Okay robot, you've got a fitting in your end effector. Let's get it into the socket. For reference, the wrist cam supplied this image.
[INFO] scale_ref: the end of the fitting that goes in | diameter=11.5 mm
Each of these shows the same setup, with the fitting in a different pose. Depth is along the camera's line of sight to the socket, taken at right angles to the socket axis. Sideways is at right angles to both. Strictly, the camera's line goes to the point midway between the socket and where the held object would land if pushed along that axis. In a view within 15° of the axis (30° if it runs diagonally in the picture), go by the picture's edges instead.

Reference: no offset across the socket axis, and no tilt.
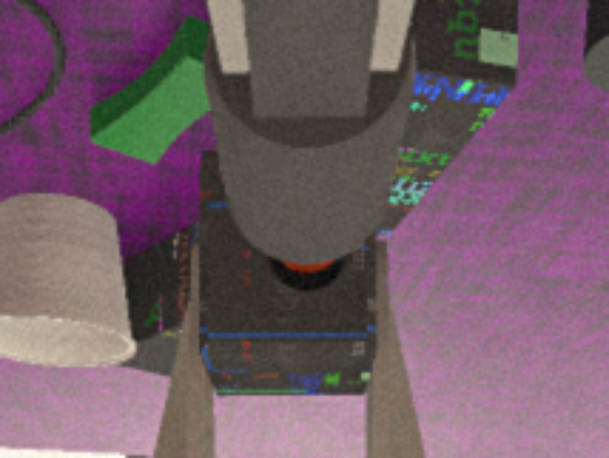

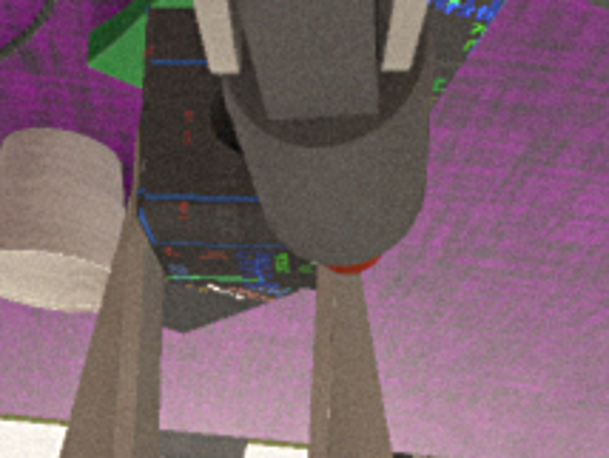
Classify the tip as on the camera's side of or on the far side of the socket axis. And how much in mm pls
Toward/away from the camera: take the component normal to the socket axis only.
Camera's side, 21.7 mm
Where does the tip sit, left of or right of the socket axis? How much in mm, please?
Right, 14.3 mm
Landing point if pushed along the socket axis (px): (349, 240)

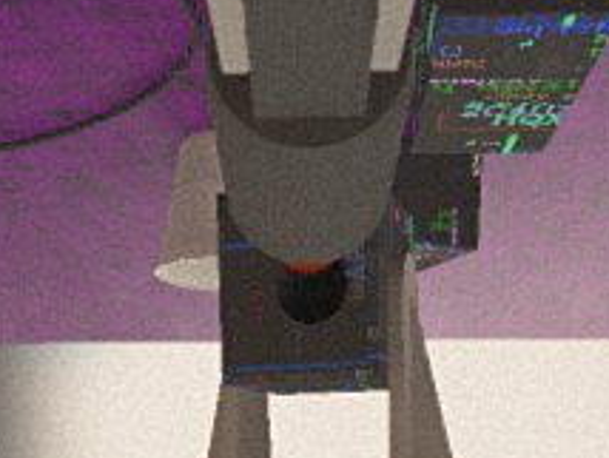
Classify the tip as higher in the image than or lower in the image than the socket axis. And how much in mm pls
Higher, 4.8 mm
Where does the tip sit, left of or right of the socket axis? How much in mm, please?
Right, 4.0 mm
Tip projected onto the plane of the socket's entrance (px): (333, 255)

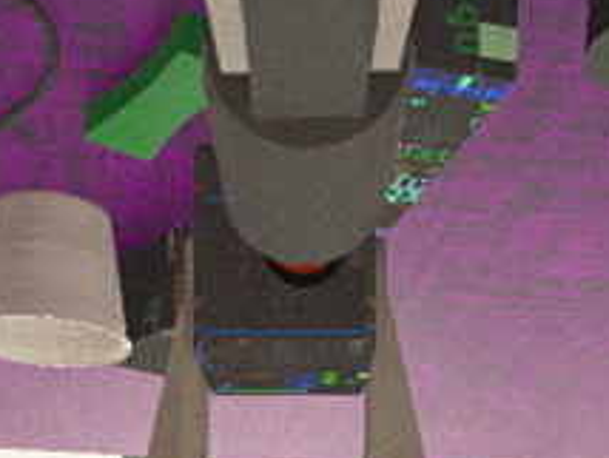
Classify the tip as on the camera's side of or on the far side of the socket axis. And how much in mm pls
Far side, 0.5 mm
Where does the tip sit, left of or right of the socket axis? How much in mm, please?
0.0 mm
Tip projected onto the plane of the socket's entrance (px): (303, 244)

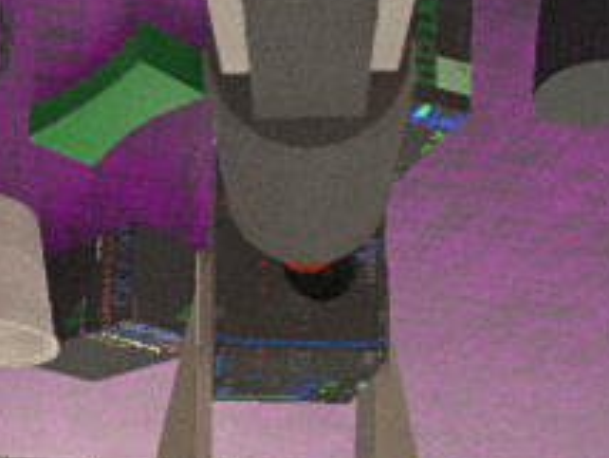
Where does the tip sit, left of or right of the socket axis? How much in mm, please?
Left, 3.7 mm
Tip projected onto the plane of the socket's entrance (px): (297, 262)
